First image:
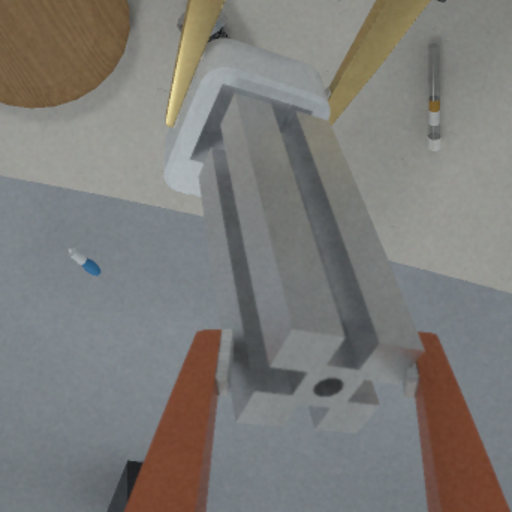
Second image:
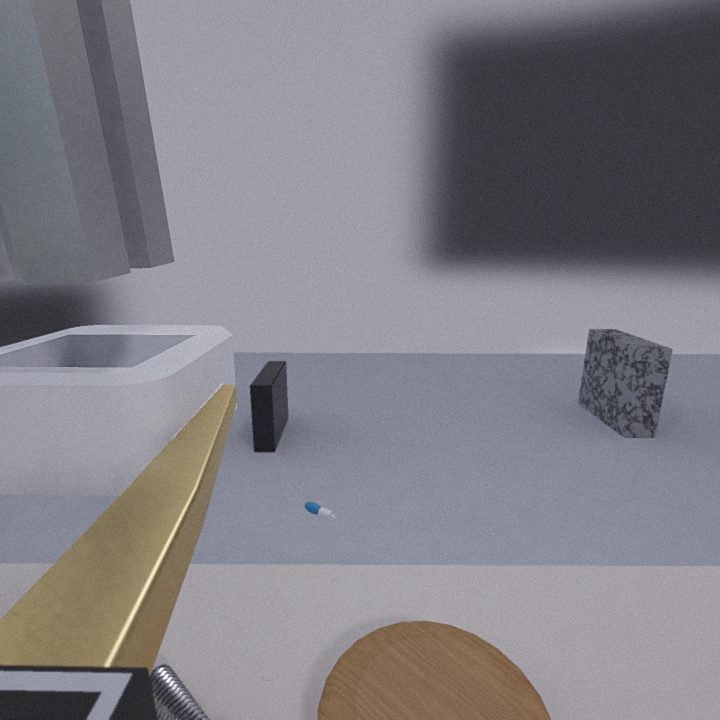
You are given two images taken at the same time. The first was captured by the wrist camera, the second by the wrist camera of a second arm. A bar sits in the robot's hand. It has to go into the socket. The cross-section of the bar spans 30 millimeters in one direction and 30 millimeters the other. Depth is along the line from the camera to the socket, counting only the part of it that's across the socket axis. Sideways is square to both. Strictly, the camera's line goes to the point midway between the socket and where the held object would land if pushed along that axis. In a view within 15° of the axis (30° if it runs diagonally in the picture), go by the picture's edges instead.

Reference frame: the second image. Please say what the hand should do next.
Swing the bar's back end 4 deg to the right and 2 deg away from the viewer, pivoting on its tip. Move the bar 4 mm to the right and 5 mm away from the viewer. Then slide it straight in.
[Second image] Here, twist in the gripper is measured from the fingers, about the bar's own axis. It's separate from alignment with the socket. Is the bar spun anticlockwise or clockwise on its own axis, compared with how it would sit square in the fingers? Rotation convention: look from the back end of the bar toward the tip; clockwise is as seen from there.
Clockwise
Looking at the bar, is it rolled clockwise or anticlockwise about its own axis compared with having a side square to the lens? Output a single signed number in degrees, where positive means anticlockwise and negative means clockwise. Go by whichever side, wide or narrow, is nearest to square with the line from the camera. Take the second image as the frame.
-34
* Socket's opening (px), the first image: (250, 135)
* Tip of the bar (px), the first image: (262, 148)
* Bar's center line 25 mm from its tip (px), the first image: (276, 197)
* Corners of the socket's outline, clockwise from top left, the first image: (222, 83), (313, 111), (274, 181), (189, 159)
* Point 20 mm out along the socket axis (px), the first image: (254, 172)
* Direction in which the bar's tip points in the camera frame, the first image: [-0.21, -0.77, 0.60]
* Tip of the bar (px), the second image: (61, 273)
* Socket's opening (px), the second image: (96, 348)
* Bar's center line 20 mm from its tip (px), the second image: (31, 154)
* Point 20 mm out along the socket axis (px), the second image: (81, 248)
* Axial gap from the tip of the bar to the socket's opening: 16 mm
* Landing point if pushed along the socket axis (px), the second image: (75, 355)
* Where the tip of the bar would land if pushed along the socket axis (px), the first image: (259, 119)
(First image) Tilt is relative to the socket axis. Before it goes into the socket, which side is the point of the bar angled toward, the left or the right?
It's angled toward the left.
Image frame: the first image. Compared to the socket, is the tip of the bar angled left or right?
Left.
